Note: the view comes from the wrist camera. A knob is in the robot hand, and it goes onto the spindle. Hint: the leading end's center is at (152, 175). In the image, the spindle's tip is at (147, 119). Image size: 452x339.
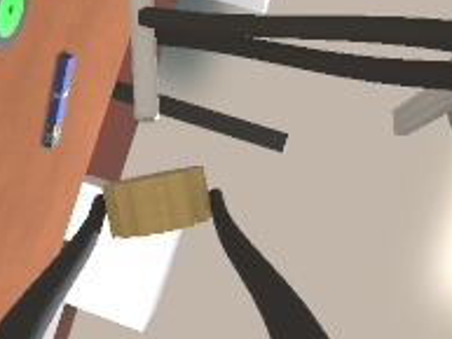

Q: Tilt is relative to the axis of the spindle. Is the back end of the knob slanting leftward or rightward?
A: It slants rightward.

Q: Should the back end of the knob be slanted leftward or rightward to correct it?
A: It should be slanted leftward.

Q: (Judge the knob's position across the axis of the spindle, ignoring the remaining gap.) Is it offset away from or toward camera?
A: Away

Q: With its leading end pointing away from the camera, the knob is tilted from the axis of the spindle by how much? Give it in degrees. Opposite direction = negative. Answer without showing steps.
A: -18

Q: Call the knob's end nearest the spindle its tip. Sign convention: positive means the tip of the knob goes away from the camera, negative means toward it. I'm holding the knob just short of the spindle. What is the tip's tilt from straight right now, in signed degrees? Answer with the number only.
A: -18
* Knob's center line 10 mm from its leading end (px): (158, 209)
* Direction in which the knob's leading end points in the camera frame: [-0.20, -0.98, 0.00]

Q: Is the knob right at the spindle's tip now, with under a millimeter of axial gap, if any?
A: No
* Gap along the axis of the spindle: 14 mm
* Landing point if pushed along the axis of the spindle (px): (149, 130)
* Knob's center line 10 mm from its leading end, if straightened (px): (153, 209)
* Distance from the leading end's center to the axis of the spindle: 9 mm
